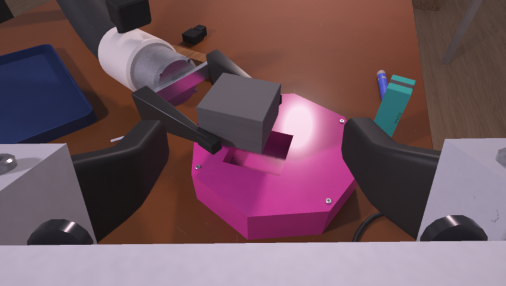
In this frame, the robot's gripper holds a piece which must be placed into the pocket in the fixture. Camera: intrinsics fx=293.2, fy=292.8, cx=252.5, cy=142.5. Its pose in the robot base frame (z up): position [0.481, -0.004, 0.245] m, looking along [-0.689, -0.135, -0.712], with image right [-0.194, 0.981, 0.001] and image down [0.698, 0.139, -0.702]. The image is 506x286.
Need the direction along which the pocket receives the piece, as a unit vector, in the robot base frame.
[0.00, 0.00, -1.00]
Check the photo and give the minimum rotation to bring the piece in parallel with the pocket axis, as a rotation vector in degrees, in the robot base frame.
[1, 1, 0]
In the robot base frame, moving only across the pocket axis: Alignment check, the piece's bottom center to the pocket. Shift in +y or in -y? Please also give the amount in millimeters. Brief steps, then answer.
Move right ≈ 17.0 mm, along [-0.20, 0.98, 0.00]
Move away from the camera ≈ -0.8 mm, along [-0.98, -0.20, 0.00]
y: 17.0 × 0.98 + -0.8 × -0.2 = 16.8 mm
So: +y, 16.8 mm
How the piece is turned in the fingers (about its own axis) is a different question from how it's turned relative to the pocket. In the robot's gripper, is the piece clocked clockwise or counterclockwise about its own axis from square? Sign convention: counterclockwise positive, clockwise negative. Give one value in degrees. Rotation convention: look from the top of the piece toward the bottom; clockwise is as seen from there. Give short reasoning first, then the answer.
Across its bottom, its midline runs from (214, 120) to (269, 133)
Square in the fingers, that would run from (221, 113) to (263, 140)
So it's rolled about 24° counterclockwise
So: 24
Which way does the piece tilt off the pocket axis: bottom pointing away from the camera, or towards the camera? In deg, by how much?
towards, 1°
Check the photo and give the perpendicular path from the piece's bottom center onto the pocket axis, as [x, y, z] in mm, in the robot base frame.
[-2.7, 16.8, 0.0]
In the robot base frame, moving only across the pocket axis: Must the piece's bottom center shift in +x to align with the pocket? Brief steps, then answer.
Move right ≈ 17.0 mm, along [-0.20, 0.98, 0.00]
Move away from the camera ≈ -0.8 mm, along [-0.98, -0.20, 0.00]
x: 17.0 × -0.2 + -0.8 × -0.98 = -2.6 mm
So: no
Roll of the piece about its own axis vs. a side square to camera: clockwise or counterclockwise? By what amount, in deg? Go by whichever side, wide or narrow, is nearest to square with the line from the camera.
clockwise, 21°
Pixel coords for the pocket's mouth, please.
(259, 148)
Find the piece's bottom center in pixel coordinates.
(241, 126)
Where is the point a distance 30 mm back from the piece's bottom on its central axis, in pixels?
(240, 99)
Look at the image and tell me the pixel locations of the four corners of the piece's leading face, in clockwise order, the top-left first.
(225, 104), (277, 115), (260, 154), (201, 139)
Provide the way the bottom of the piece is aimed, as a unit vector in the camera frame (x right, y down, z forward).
[-0.01, 0.71, 0.70]
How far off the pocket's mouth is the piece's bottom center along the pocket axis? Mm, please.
27.4 mm
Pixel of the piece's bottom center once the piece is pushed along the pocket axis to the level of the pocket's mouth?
(242, 147)
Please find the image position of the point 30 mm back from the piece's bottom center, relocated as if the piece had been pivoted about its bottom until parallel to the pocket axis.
(240, 100)
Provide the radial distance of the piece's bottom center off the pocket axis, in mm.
17.0 mm
